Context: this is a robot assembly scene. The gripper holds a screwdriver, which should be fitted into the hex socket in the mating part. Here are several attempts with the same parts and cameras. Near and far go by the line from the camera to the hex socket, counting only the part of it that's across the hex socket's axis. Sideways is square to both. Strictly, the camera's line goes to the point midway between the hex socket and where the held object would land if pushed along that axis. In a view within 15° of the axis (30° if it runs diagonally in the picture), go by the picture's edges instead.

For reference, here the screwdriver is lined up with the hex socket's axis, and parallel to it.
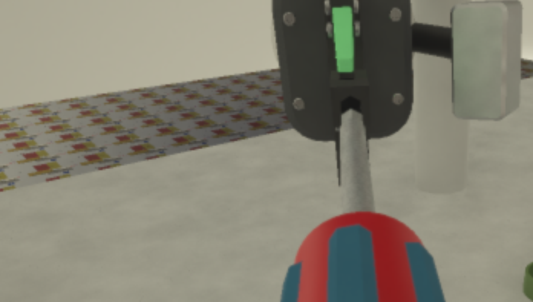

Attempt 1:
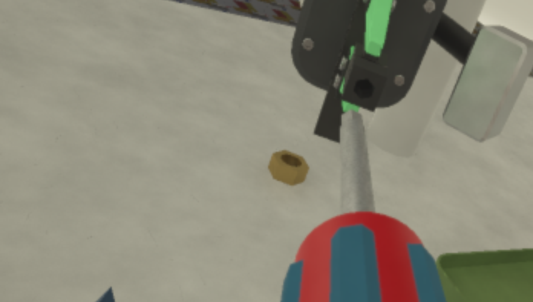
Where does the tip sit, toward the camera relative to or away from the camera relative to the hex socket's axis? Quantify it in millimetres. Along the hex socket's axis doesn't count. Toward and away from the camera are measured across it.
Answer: toward, 0.7 mm
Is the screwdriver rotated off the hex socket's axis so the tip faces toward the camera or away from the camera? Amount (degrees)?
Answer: away, 7.8°
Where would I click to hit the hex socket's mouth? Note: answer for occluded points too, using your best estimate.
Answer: (364, 89)

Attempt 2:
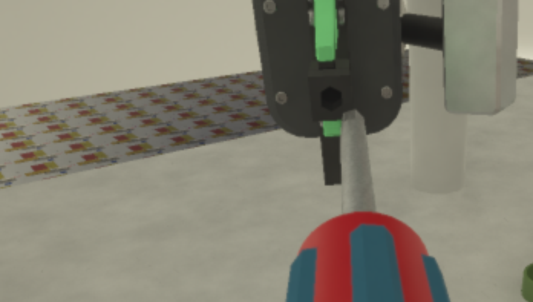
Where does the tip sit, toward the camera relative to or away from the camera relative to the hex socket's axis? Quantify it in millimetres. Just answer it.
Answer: away, 5.9 mm
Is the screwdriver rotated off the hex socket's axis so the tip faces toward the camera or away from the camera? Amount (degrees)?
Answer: 0.0°
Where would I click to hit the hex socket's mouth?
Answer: (330, 98)

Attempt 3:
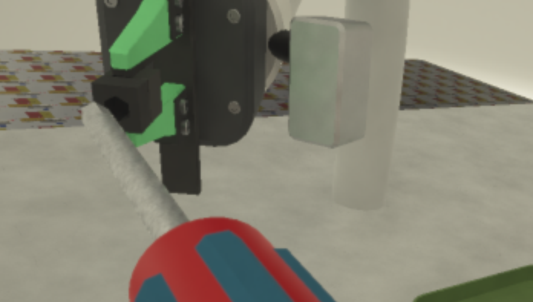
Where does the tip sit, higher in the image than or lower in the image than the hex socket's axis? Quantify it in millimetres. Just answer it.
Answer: higher, 2.0 mm
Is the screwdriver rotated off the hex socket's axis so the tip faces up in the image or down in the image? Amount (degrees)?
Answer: up, 3.5°
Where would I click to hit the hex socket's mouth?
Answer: (116, 109)

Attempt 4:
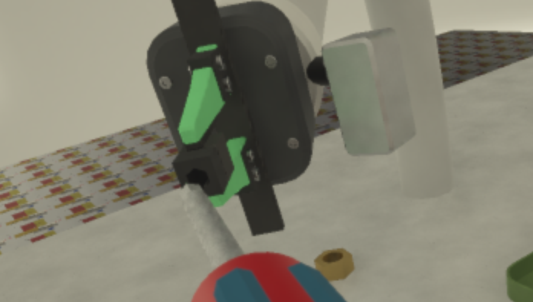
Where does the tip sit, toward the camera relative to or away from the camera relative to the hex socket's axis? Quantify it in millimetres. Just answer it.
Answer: toward, 1.2 mm
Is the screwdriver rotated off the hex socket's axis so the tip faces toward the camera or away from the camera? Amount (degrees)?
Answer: away, 18.2°
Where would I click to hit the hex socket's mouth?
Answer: (198, 179)
